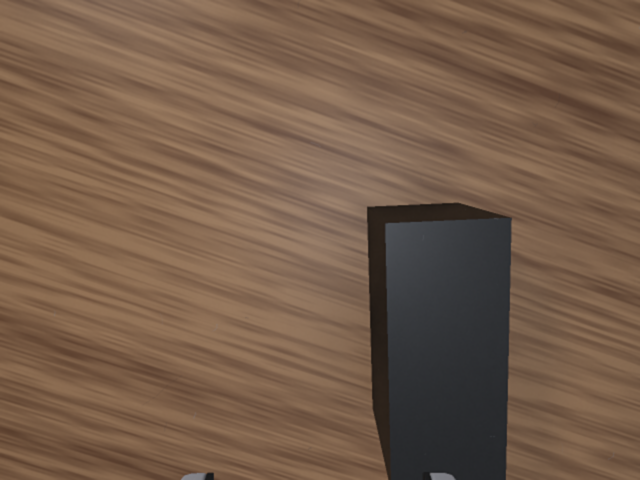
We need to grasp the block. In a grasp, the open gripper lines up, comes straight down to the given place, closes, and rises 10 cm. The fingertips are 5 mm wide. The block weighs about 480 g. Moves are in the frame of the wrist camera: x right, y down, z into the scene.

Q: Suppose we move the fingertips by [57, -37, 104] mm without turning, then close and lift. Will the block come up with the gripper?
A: Yes

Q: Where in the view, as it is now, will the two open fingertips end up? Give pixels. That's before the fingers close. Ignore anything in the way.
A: [368, 307] and [488, 307]

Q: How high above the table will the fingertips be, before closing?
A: 38 mm
